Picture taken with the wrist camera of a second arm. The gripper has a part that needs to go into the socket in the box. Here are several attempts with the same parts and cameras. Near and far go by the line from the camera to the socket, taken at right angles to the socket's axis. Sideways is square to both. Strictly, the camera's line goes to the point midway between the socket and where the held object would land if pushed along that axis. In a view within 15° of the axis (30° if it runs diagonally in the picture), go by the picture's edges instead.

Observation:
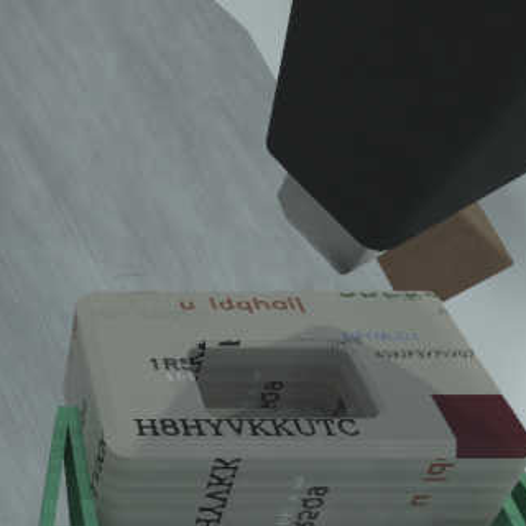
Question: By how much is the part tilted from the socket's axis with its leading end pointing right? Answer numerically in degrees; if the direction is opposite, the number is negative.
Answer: -9

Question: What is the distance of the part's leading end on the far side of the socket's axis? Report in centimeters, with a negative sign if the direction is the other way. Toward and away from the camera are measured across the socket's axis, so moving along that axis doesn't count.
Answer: +0.31

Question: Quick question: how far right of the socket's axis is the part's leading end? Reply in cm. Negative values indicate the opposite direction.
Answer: +0.27

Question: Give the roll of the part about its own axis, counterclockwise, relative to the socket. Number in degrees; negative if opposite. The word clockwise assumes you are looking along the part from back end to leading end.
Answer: +31

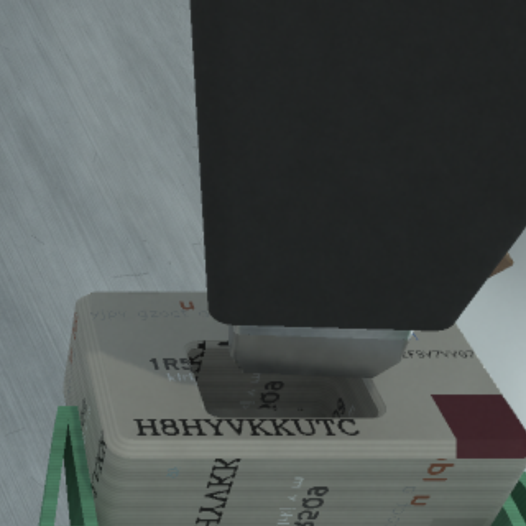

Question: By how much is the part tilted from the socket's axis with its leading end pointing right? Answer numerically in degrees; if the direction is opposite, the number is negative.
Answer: +3

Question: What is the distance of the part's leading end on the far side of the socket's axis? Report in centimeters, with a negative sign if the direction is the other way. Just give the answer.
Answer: +0.12

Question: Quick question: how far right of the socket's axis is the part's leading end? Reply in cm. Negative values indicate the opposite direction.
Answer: +0.13

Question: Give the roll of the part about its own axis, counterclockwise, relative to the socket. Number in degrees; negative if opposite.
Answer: -10

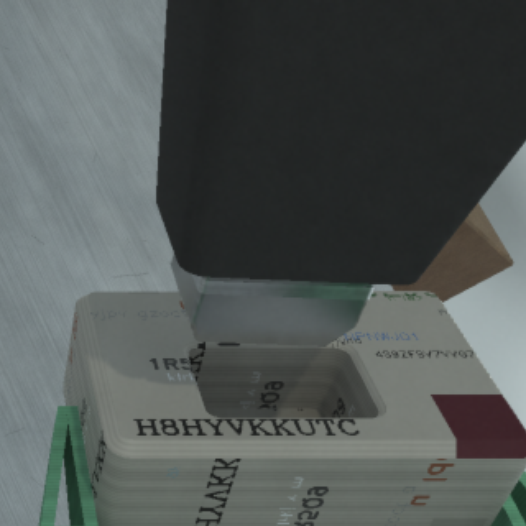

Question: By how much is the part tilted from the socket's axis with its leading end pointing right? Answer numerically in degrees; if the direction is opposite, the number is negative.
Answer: -3

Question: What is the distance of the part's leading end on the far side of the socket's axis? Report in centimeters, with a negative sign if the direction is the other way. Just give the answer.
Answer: -0.35

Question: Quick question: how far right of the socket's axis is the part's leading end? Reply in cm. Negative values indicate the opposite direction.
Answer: -0.53

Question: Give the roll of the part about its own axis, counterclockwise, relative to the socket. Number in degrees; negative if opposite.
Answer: 0

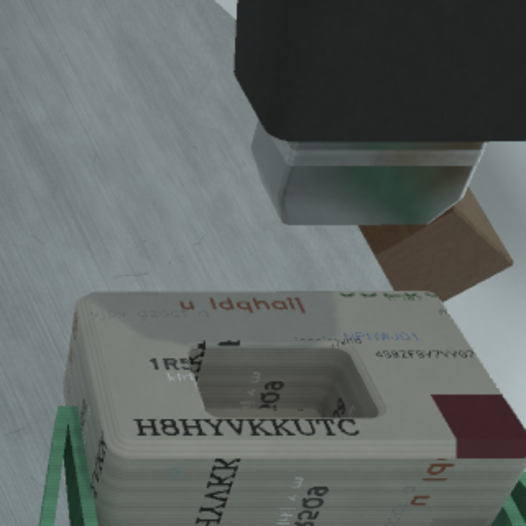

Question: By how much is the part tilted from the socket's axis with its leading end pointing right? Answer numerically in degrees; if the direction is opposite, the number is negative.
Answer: 0

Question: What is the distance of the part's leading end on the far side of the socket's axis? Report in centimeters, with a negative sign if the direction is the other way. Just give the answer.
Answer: 0.00

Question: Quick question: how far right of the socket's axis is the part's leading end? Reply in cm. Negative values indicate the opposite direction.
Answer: 0.00

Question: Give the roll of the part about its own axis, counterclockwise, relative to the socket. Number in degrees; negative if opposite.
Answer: 0
